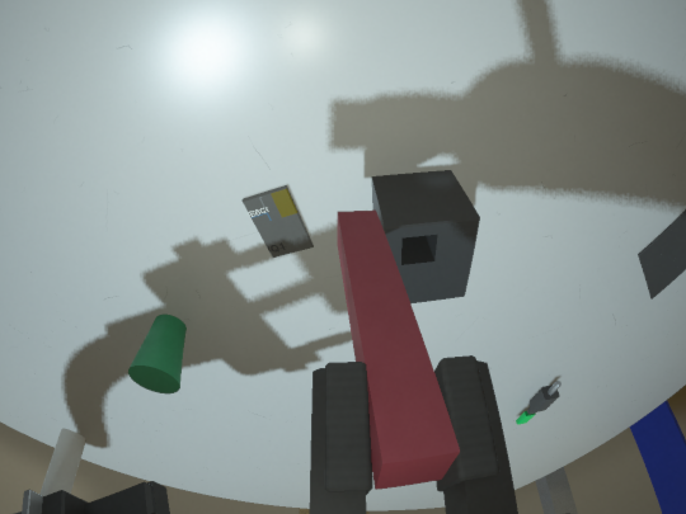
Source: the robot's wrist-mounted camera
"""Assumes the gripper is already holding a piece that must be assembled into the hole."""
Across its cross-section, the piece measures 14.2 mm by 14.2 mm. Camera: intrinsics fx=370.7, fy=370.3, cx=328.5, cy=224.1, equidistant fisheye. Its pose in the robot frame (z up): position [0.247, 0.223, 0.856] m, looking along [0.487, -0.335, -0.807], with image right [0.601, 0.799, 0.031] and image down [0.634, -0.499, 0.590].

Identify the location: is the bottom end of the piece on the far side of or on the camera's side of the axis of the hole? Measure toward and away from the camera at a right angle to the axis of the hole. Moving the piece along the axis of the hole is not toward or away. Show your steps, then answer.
Tip at (356, 227), hole at (419, 250)
Gap along the axis ≈ 1.4 mm
Pushed straight in, it lands at (355, 225)
Its miss has a component of 39.6 px towards the camera
Scale that way ≈ 1.96 px/mm
Offset = 39.6 / 1.96 = 20.2 mm
So: camera's side
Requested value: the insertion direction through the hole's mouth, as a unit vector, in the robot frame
[0.00, 0.00, -1.00]
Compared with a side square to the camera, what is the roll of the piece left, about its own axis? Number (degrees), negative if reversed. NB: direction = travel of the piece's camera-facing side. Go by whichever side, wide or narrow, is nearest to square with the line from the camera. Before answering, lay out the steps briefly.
Across its tip, its midline runs from (337, 228) to (374, 227)
Square to the camera, that would run from (337, 232) to (374, 222)
So it's rolled about 14° right
So: -14
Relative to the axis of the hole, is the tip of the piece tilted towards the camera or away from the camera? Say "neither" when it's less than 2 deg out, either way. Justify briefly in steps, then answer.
Tip at (356, 227)
50 mm back along its center line: (380, 322)
If it were straight, that would be at (371, 336)
The difference has a component of 11.1 px towards the camera
At about 2.22 px/mm, that's 11.1 / 2.22 = 5.0 mm
Its back end leans asin(5.0 / 50) = 6° that way, so its tip points away from the camera
So: away
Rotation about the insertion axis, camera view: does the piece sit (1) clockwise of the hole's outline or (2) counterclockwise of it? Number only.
1
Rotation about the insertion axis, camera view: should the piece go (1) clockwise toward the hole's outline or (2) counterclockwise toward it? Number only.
2
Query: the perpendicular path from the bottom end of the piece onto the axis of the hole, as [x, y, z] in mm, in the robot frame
[26.4, 13.4, 0.0]
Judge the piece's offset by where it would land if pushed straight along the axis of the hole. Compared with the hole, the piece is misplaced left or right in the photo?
Left
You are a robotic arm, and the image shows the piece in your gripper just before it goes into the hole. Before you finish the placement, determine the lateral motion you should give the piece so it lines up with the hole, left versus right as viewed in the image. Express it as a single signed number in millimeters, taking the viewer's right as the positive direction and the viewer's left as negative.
+21.7 mm
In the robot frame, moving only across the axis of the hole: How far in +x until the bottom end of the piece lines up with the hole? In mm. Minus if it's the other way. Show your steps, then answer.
Move right ≈ 21.7 mm, along [0.34, 0.94, 0.00]
Move away from the camera ≈ 20.2 mm, along [0.94, -0.34, 0.00]
x: 21.7 × 0.34 + 20.2 × 0.94 = 26.4 mm
So: 26.4
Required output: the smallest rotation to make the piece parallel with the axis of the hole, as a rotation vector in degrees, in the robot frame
[6, 4, 0]
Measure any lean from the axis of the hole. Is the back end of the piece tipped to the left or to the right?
right
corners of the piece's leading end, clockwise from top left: (337, 211), (375, 210), (373, 242), (337, 244)
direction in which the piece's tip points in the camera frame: [-0.07, -0.49, 0.87]
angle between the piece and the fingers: 13 deg
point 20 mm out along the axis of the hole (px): (430, 285)
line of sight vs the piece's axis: 31 deg
